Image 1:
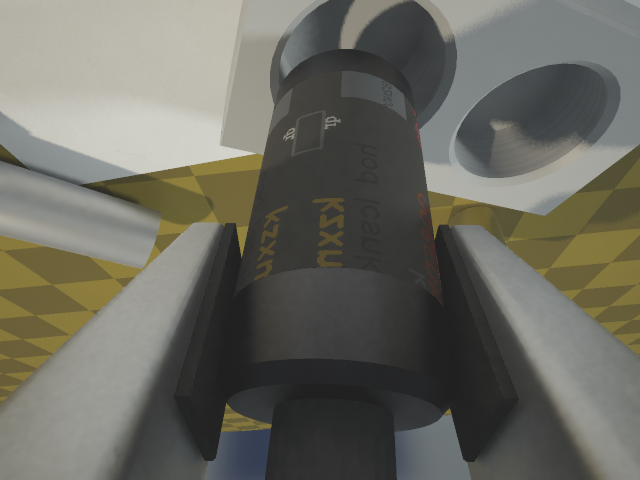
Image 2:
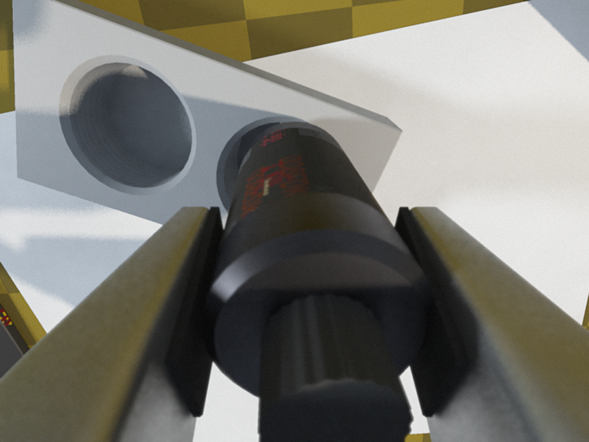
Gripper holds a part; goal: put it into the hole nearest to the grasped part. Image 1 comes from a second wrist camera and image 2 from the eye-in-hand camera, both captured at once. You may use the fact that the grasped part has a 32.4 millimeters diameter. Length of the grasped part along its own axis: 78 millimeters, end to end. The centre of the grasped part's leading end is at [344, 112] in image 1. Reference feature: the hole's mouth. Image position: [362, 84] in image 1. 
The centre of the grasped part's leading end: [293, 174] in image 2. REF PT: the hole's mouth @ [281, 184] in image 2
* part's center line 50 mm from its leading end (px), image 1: [337, 304]
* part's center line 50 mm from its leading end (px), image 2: [309, 270]
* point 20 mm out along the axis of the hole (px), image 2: [274, 209]
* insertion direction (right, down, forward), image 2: [0.06, -0.44, 0.90]
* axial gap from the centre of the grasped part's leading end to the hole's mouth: 3.5 mm
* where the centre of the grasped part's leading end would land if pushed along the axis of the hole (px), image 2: [294, 170]
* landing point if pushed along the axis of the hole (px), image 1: [342, 102]
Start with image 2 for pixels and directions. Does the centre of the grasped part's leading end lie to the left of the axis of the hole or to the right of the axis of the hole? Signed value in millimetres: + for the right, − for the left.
3.0
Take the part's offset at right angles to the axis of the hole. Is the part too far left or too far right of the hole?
right
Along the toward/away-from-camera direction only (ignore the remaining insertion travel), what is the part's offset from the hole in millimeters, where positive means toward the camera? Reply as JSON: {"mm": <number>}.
{"mm": 5.6}
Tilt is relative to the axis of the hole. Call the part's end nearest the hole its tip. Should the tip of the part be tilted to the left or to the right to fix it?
The tip should be tilted to the right.
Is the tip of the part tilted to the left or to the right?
The tip is tilted to the left.
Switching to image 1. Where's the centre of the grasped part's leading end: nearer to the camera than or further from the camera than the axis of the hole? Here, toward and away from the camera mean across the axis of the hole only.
further
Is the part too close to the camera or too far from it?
Too far
